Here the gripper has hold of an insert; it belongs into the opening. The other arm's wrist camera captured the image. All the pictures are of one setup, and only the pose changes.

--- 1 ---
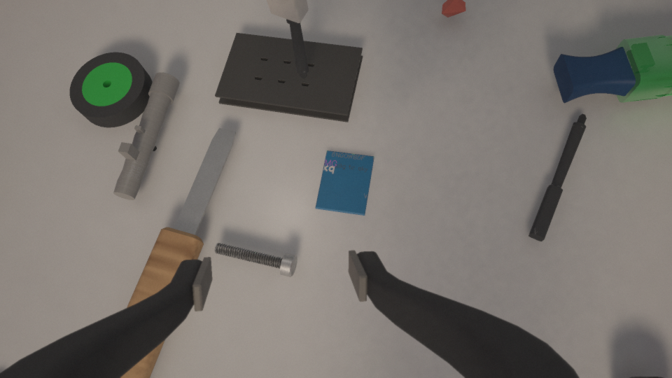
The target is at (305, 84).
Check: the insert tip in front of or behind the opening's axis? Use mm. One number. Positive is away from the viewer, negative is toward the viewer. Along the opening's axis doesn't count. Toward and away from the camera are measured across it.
-2.3

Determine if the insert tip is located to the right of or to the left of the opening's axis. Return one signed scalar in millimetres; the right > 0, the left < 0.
0.2

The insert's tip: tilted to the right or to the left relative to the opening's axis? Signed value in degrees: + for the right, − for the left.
-2

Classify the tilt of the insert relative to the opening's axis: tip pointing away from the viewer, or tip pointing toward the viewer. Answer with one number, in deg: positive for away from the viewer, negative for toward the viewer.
1

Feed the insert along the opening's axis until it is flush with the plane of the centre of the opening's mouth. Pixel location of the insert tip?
(306, 87)

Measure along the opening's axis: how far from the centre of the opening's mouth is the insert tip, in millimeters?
9.5 mm

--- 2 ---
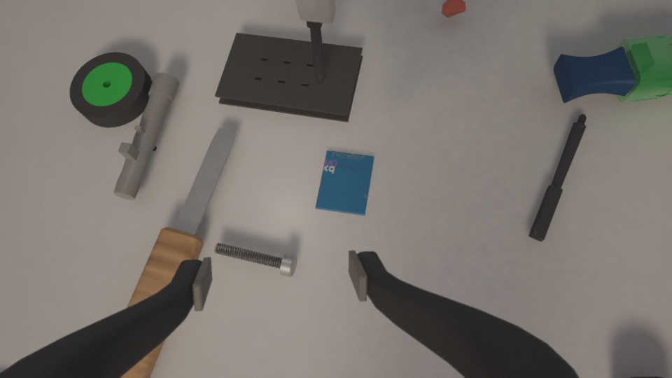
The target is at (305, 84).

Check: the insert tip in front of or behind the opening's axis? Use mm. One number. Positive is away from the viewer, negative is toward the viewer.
-6.2

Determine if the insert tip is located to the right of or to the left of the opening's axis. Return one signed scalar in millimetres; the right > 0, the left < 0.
8.9

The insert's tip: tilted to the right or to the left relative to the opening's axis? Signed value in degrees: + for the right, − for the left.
-3

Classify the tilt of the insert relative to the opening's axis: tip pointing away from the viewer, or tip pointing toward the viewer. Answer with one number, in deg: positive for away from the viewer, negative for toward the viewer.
0

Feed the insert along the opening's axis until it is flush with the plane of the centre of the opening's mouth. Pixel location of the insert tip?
(321, 90)

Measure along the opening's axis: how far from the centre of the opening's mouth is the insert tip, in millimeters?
6.2 mm

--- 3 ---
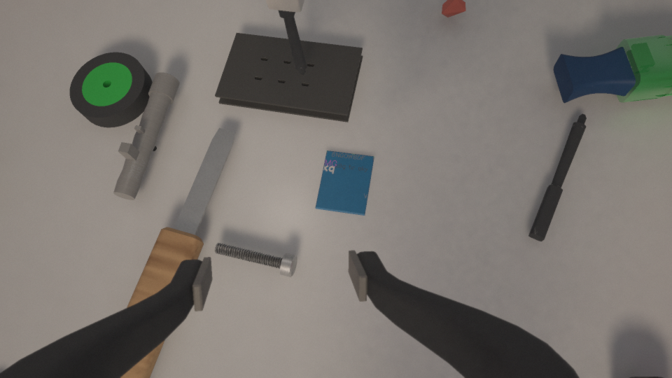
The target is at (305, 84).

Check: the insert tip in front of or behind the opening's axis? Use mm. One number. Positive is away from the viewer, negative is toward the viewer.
0.0

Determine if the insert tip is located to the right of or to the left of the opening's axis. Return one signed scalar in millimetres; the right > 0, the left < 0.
0.0

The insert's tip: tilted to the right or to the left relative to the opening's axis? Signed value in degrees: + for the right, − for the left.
0

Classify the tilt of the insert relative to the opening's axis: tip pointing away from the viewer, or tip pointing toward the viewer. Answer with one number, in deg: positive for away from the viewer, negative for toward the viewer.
0

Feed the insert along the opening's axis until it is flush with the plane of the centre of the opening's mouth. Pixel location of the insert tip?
(305, 84)

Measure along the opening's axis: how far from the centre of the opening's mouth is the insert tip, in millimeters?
10.2 mm

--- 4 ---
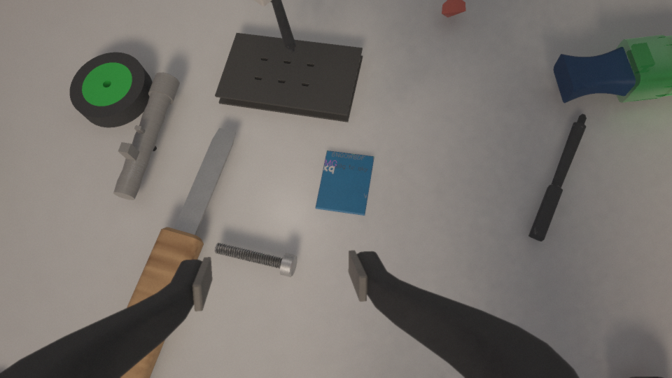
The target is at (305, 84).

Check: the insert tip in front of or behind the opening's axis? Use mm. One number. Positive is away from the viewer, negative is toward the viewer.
9.1

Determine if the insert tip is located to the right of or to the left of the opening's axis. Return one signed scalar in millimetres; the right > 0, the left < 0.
-2.6

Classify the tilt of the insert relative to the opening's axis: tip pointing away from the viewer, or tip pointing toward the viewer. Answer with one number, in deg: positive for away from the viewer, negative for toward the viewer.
8

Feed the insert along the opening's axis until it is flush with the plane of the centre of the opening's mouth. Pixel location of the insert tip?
(297, 73)

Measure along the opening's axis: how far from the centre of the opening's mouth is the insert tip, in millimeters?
20.3 mm

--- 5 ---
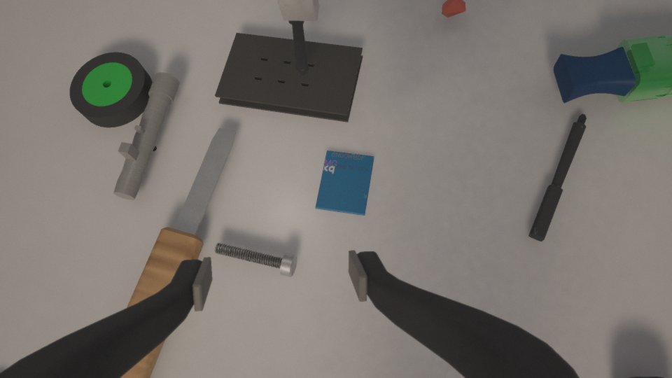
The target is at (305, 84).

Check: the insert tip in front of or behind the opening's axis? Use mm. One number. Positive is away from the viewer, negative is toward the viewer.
-1.5

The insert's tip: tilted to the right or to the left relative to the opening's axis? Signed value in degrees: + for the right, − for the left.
-4

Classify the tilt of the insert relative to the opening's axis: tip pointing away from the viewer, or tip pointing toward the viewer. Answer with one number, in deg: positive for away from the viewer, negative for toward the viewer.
5

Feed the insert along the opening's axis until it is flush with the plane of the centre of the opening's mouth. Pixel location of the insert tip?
(305, 86)

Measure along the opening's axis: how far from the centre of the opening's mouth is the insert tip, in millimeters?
11.4 mm

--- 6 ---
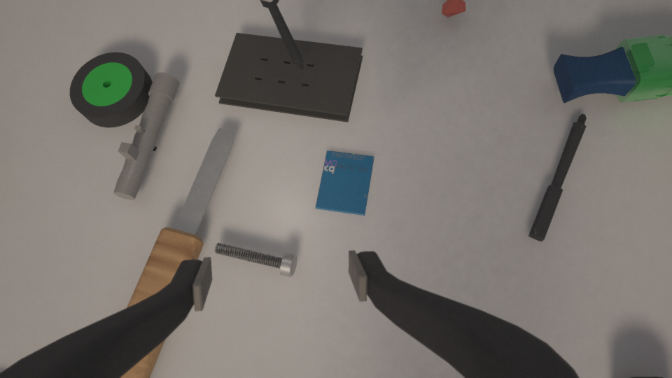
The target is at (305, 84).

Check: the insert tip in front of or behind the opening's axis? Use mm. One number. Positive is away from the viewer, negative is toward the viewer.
3.3

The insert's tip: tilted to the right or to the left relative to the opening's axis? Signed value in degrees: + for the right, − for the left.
8

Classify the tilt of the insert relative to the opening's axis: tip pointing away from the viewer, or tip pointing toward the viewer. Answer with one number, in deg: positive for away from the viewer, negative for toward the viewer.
-6

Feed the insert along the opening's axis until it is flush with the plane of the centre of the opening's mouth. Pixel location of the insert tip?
(304, 79)

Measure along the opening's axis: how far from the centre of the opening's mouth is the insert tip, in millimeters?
10.8 mm

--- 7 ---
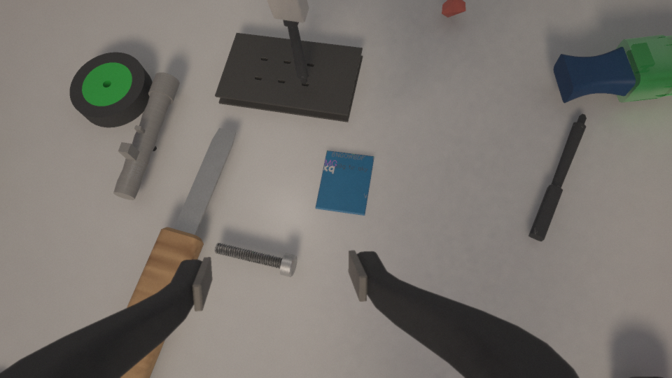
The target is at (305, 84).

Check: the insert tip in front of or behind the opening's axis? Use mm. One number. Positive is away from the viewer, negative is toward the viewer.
-0.9

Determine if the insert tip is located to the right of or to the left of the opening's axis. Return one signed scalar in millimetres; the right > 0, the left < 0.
-0.4

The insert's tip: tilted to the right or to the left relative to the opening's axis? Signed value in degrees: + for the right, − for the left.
-1

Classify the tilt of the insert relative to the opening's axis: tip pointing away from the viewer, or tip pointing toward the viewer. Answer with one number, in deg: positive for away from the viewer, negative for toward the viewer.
-2

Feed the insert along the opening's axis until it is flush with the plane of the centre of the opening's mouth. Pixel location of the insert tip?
(304, 86)

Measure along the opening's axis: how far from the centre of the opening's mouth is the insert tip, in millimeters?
2.5 mm

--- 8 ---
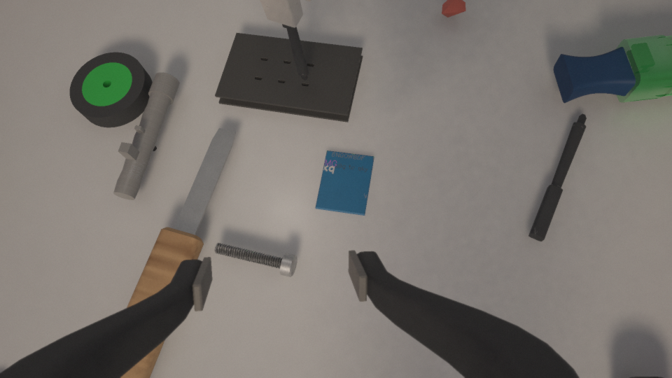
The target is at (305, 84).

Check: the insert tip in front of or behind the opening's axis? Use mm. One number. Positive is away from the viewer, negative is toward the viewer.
2.0

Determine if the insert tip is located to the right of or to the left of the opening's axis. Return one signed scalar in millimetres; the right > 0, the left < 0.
0.5

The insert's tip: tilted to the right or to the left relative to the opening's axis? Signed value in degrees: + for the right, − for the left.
0

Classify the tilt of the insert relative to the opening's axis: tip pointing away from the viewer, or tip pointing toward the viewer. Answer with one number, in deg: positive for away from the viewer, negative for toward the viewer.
1

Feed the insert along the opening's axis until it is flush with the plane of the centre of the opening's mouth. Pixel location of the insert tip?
(305, 81)

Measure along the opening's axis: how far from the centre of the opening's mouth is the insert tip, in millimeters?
1.8 mm
